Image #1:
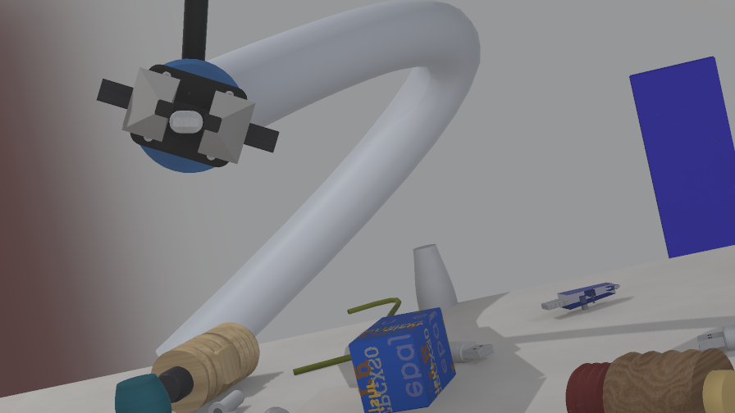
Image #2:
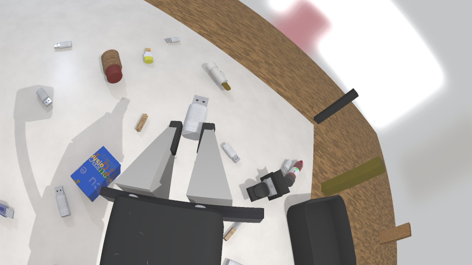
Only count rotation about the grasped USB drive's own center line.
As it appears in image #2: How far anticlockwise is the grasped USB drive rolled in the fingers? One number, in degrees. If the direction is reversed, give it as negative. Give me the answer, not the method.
-16
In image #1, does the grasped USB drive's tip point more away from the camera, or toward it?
Toward
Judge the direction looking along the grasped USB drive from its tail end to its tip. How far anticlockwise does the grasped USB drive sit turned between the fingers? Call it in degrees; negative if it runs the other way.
-16
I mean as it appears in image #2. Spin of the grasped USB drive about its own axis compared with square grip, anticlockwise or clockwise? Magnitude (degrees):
Clockwise, 16°
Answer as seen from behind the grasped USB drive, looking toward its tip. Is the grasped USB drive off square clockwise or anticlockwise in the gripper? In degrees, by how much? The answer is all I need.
Clockwise, 16°
